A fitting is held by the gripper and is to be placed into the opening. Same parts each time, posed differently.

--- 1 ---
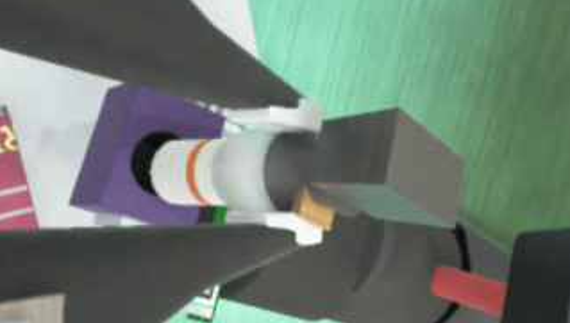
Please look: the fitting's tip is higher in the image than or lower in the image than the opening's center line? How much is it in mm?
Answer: 3 mm lower
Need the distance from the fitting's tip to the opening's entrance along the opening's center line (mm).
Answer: 5

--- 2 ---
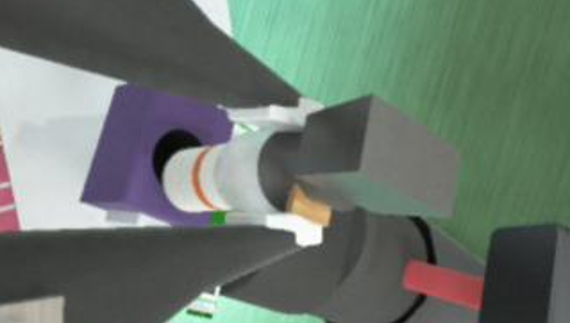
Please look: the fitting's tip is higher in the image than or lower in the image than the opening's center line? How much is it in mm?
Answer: 6 mm lower
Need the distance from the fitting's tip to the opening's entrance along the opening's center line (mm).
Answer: 2

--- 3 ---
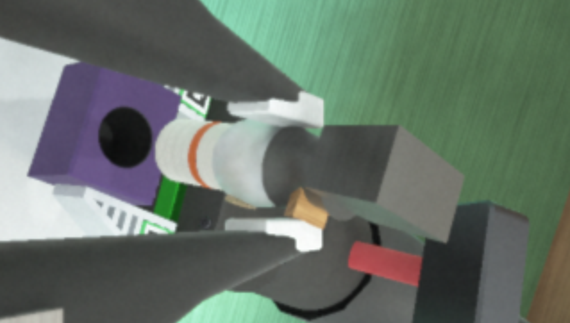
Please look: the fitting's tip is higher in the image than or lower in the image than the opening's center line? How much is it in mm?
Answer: 5 mm lower
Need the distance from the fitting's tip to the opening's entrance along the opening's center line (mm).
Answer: 24
